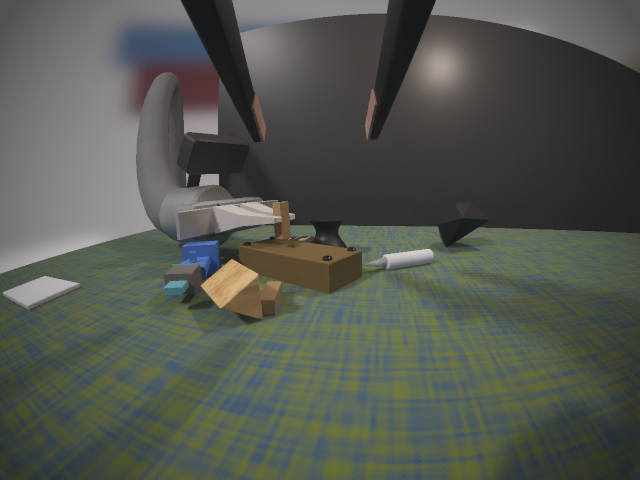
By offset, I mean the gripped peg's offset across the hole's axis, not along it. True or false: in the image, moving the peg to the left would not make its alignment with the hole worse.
False
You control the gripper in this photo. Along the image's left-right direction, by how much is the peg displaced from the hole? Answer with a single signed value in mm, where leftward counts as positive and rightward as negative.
+8.1 mm
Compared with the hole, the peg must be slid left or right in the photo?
Right
